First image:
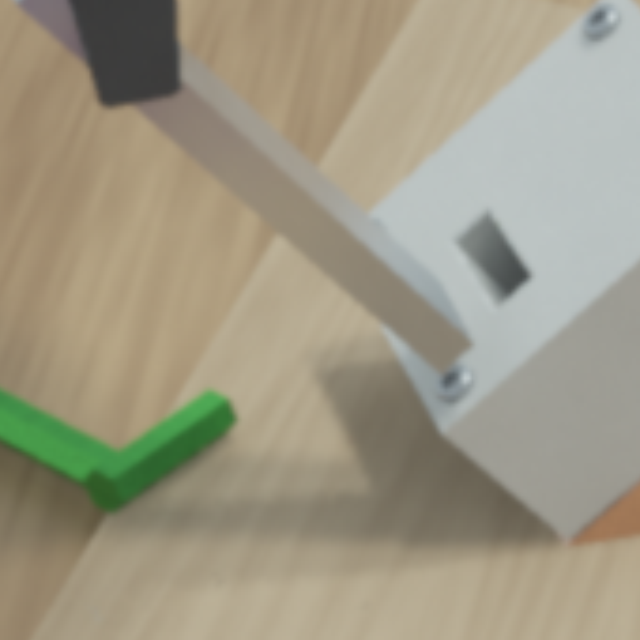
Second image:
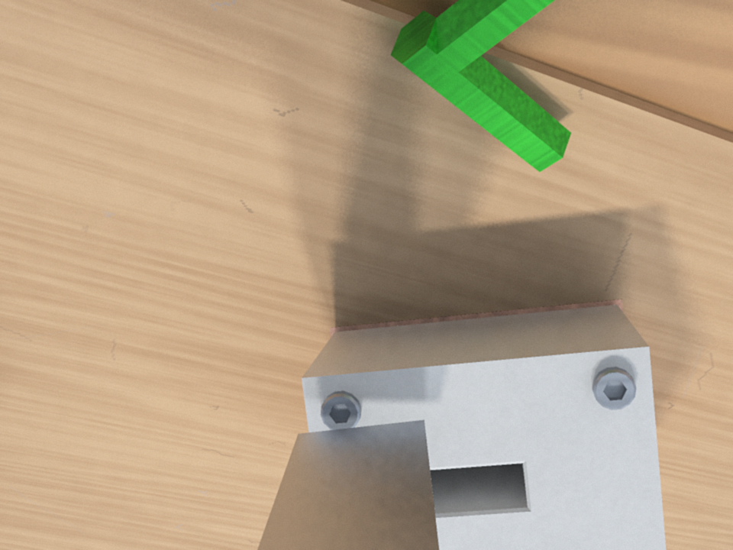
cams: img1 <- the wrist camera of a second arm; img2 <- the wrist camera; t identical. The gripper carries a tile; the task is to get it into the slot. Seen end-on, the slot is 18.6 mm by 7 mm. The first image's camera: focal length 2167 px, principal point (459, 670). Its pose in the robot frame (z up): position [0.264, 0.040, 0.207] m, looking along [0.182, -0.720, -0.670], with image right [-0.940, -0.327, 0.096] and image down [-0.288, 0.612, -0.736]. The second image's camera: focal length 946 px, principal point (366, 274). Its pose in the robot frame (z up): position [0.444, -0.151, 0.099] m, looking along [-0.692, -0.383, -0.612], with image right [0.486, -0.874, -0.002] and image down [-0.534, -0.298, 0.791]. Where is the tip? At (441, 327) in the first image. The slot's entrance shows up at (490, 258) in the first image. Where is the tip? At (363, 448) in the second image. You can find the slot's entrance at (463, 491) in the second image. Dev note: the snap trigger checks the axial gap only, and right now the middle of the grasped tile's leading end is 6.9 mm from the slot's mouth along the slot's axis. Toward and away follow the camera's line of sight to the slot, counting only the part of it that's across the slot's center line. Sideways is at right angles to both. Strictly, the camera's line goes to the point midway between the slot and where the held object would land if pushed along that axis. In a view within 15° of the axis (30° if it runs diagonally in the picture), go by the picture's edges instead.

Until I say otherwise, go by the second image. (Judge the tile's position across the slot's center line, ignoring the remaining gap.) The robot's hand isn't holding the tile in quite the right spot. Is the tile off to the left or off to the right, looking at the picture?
It's off to the left.

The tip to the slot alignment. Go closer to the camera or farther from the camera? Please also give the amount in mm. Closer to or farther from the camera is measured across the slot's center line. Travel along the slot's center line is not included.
5.8 mm farther

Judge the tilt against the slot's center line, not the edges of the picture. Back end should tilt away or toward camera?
away

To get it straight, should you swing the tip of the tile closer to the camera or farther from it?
closer

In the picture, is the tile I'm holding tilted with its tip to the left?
Yes

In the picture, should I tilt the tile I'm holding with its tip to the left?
No
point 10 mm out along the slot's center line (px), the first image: (451, 219)
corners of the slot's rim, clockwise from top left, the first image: (451, 240), (486, 209), (531, 276), (494, 308)
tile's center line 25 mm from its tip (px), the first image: (324, 223)
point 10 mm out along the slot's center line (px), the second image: (461, 517)
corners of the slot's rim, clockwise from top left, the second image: (399, 473), (523, 464), (527, 508), (404, 517)
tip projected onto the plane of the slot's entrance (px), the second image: (369, 433)
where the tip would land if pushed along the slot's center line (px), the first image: (469, 353)

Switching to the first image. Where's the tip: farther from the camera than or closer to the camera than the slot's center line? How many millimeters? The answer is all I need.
11.2 mm closer

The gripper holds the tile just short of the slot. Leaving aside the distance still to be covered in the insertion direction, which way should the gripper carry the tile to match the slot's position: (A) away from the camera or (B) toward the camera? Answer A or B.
A

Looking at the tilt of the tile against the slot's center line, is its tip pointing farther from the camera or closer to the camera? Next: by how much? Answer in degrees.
6° closer

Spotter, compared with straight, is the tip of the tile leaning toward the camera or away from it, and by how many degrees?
Toward the camera, 6°
